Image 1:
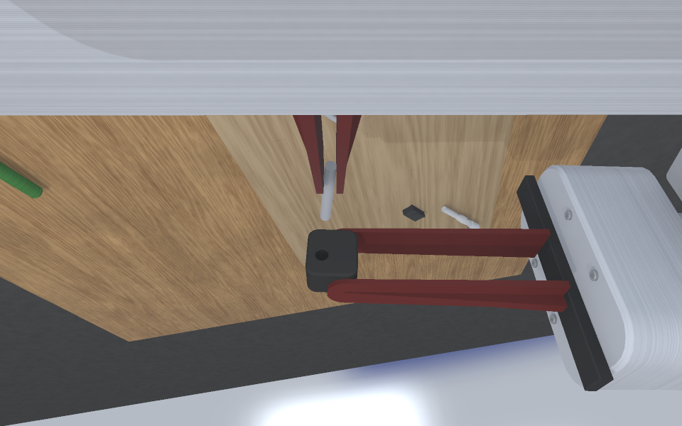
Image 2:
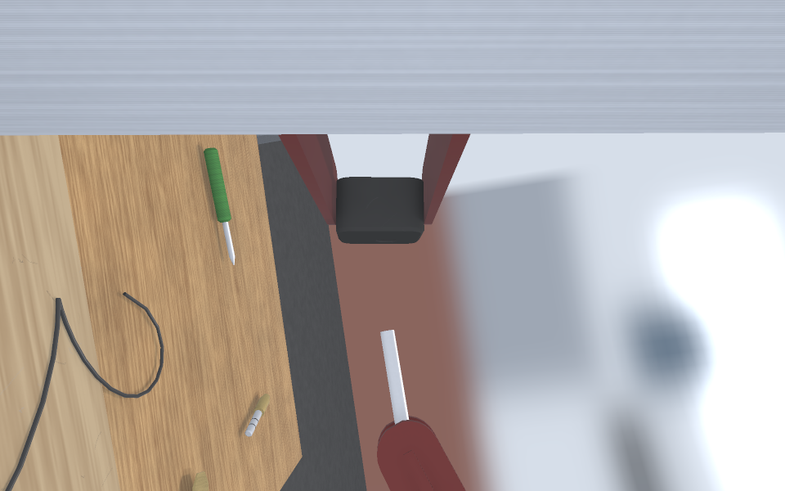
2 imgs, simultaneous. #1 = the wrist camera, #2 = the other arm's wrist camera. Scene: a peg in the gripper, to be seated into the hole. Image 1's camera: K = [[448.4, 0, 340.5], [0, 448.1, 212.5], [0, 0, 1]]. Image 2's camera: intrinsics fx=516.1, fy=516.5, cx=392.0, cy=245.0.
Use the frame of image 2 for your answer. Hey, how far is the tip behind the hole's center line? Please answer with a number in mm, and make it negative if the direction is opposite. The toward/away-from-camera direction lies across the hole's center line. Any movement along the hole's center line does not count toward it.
-2.1
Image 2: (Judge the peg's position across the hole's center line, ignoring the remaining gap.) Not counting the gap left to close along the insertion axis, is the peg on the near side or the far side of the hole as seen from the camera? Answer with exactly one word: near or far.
near
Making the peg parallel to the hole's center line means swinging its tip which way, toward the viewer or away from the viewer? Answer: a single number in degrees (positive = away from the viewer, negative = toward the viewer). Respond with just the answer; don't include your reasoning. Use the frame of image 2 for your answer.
-4
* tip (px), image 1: (325,216)
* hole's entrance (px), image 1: (321,254)
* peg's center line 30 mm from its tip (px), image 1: (329,175)
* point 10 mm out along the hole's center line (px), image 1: (321,242)
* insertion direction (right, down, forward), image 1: [-0.01, 0.63, 0.78]
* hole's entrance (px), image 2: (386,240)
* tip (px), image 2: (387,331)
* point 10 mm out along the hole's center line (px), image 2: (386,271)
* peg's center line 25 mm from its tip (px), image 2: (400,414)
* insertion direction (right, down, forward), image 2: [-0.01, -0.99, 0.16]
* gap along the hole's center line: 28.7 mm
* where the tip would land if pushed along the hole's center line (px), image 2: (386,239)
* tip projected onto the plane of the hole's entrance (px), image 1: (326,254)
